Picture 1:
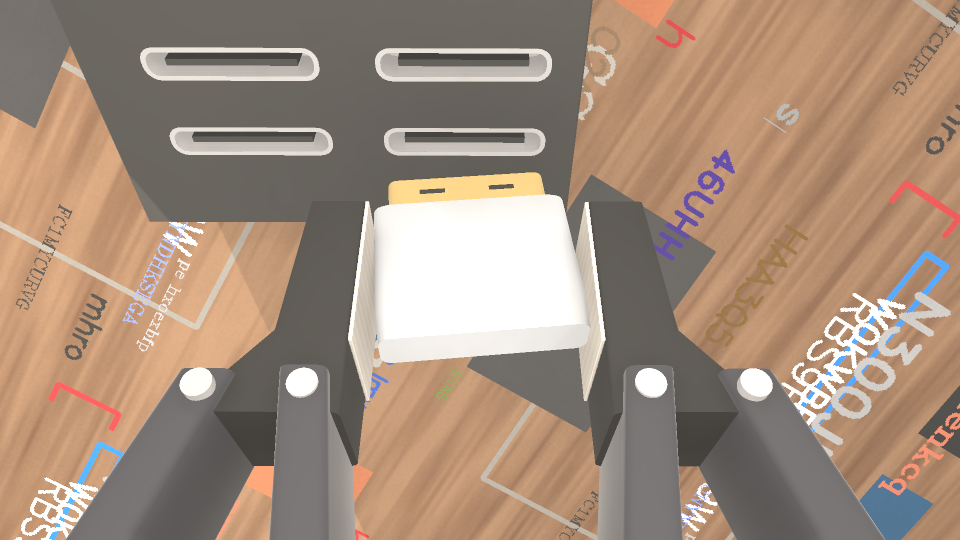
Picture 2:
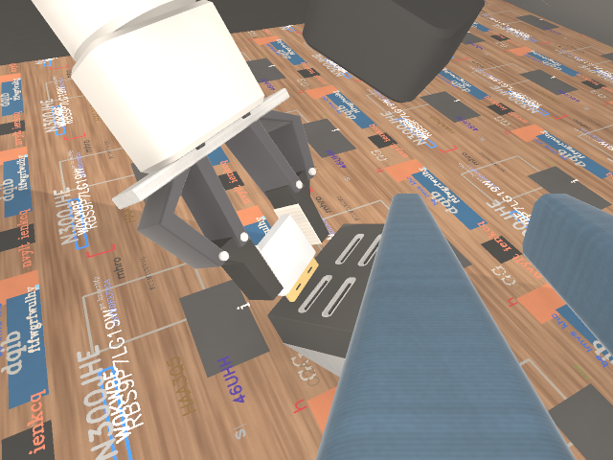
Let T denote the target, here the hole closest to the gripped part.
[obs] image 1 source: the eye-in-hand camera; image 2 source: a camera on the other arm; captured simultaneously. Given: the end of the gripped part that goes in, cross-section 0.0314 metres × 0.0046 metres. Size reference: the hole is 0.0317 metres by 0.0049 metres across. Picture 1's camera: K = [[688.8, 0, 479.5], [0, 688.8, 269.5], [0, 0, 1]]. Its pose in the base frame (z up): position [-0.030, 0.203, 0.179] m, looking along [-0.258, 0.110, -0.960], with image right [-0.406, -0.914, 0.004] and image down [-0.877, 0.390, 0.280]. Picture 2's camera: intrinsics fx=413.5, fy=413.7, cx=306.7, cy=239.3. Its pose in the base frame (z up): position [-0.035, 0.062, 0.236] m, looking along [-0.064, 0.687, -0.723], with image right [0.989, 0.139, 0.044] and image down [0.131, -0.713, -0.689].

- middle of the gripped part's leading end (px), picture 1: (465, 183)
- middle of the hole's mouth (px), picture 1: (464, 142)
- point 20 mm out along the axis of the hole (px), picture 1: (463, 204)
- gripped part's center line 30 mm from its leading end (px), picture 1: (479, 301)
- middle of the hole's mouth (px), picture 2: (315, 293)
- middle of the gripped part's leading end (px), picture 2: (304, 282)
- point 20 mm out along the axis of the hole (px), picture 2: (303, 267)
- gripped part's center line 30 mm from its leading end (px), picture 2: (278, 246)
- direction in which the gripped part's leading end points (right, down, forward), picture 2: [0.50, 0.74, 0.46]
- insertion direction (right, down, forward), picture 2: [0.38, 0.80, 0.46]
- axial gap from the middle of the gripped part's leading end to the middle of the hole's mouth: 0.8 cm
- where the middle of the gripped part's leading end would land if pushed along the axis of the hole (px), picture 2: (309, 292)
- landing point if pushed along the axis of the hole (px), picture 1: (465, 160)
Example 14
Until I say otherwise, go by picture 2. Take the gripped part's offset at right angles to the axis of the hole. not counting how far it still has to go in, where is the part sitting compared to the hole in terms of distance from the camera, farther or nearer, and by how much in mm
farther, 3 mm
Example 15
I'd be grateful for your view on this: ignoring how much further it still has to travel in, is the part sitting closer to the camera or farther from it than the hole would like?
farther
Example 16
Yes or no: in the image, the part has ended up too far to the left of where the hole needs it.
Yes
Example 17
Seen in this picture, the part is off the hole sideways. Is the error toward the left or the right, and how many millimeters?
Toward the left, 3 mm
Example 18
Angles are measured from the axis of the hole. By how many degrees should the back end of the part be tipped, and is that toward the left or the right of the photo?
8°, toward the right.
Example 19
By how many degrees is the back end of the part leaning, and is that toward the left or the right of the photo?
8°, toward the left.
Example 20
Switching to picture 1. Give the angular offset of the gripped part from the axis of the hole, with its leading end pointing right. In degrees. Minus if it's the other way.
-6
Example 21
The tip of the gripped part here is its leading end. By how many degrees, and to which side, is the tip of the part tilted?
6° to the left
